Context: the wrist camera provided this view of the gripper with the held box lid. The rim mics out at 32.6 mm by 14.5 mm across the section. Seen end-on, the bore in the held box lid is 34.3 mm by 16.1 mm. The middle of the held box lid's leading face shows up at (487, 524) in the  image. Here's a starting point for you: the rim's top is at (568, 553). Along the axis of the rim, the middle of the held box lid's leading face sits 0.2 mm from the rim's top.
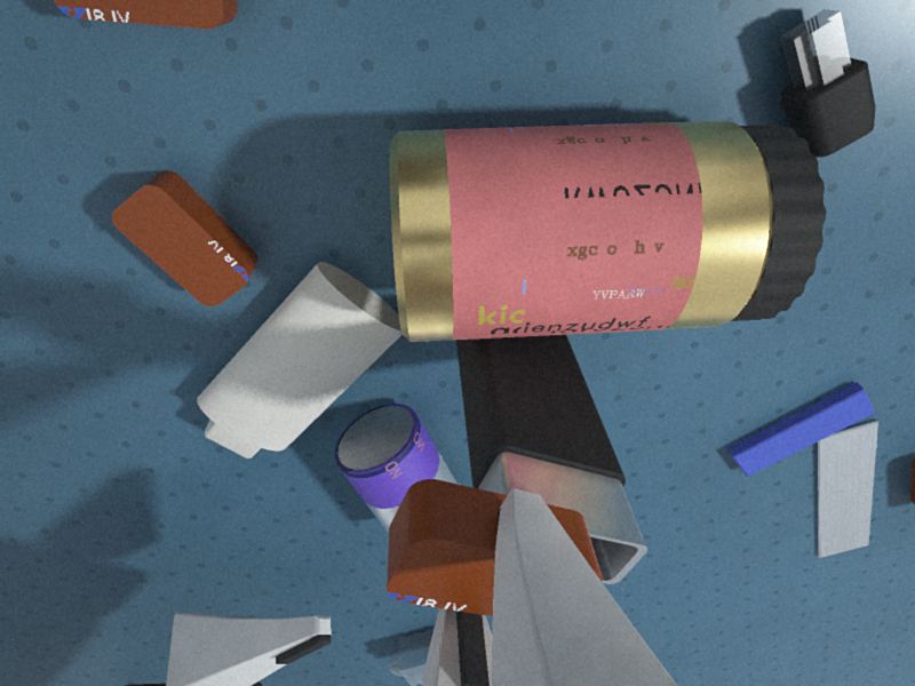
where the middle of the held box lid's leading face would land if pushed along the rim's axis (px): (487, 523)
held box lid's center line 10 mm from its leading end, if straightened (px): (493, 569)
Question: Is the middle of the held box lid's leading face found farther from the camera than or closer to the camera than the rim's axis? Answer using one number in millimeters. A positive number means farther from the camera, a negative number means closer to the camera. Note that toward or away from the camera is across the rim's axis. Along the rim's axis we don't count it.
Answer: -14.4
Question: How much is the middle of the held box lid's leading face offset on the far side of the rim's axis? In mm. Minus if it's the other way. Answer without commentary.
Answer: -14.4
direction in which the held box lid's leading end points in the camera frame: [-0.07, -0.57, 0.82]
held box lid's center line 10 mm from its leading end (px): (493, 570)
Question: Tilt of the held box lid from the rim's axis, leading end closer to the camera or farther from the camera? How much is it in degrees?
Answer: closer, 0.4 degrees
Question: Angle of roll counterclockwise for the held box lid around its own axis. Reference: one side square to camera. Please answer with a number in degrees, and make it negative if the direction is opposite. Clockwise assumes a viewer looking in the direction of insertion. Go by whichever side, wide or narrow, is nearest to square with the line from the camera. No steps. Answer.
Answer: -28.6
